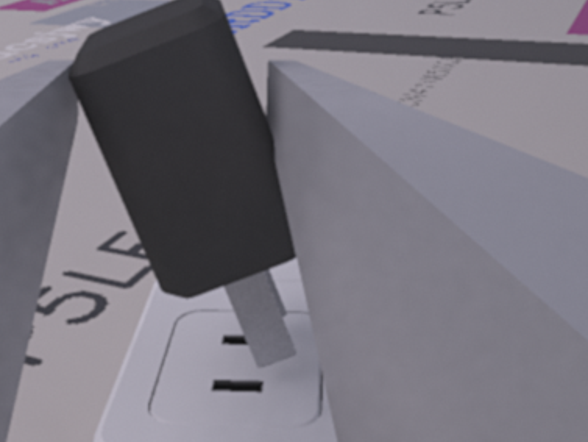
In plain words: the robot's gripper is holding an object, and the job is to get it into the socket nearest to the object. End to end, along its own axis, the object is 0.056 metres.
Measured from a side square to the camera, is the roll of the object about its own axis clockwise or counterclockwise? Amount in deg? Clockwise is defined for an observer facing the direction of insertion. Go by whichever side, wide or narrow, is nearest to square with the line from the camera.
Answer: Clockwise, 6°

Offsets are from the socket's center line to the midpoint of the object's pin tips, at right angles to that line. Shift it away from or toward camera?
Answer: Toward

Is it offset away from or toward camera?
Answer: Away

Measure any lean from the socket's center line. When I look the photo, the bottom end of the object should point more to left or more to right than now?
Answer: left

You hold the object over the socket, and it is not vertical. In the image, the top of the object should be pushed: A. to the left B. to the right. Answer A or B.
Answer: B

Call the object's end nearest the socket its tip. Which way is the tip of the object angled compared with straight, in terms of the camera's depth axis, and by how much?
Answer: Toward the camera, 2°

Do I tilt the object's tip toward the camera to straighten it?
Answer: No.

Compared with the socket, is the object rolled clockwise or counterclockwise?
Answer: Counterclockwise

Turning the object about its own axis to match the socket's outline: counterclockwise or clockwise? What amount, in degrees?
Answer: Clockwise, 10°
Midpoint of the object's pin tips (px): [273, 339]
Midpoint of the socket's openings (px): [241, 362]
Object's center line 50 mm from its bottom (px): [155, 54]
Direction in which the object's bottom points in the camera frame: [0.37, 0.91, 0.20]
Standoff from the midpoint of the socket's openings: 2 mm
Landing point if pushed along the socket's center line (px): [274, 353]
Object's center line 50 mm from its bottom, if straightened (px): [258, 34]
